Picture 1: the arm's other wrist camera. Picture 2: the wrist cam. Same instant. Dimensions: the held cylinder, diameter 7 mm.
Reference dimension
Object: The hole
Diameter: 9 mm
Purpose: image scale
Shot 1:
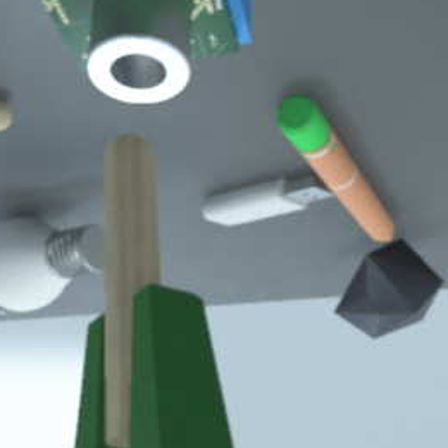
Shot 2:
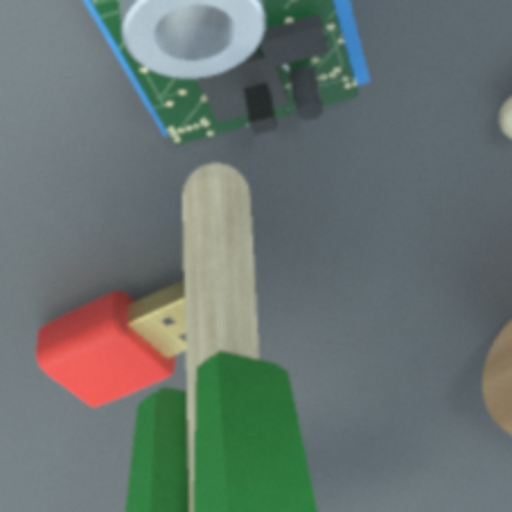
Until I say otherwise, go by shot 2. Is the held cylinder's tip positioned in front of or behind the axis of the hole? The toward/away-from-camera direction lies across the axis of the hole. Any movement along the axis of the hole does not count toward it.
Behind
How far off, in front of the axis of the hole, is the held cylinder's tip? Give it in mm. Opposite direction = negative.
-4.5
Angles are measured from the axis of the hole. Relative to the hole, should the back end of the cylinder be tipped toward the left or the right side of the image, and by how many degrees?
Toward the right side, 5 degrees
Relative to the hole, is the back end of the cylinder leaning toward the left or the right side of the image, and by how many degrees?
Toward the left side, 5 degrees
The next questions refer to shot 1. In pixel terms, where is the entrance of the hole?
[138, 72]
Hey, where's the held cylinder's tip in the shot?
[128, 138]
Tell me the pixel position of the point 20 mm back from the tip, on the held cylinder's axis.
[132, 270]
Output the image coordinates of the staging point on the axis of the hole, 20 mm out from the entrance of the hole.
[130, 186]
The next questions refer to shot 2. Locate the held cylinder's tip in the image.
[215, 169]
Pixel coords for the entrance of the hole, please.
[195, 33]
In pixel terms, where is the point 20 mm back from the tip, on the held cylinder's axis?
[222, 340]
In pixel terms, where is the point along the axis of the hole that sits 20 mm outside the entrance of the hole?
[216, 185]
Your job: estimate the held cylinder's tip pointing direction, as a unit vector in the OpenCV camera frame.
[-0.06, -0.89, 0.45]
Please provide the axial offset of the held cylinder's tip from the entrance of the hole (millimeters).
15.0 mm
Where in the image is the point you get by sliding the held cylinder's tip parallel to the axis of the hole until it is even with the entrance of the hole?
[199, 60]
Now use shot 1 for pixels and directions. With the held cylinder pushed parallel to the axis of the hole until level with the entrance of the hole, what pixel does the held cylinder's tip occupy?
[135, 52]
